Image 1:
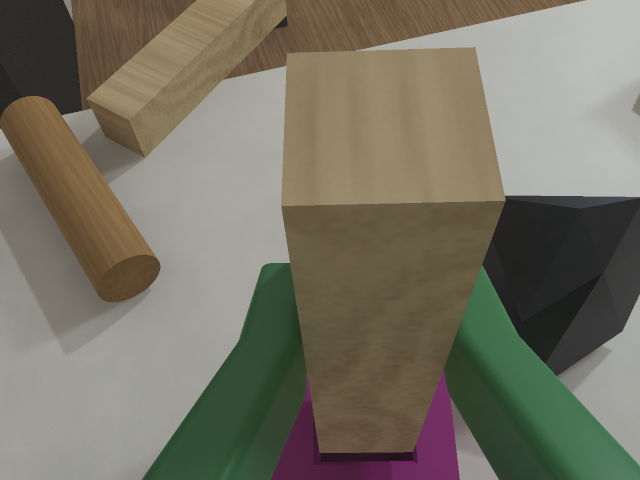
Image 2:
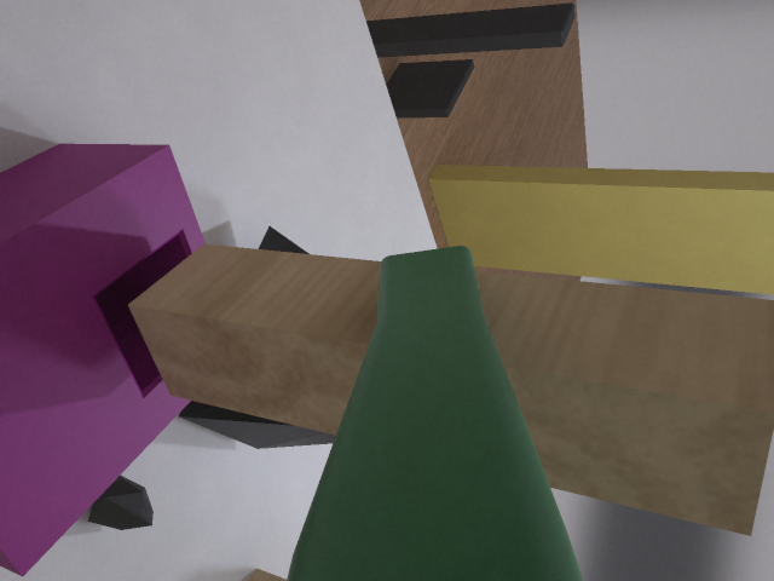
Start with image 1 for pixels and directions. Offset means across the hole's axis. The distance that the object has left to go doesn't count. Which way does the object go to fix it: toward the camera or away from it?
Away from the camera, 0.6 mm.
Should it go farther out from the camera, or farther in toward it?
Farther out from the camera, 0.6 mm.
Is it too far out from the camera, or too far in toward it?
Too far in toward the camera, 0.6 mm.
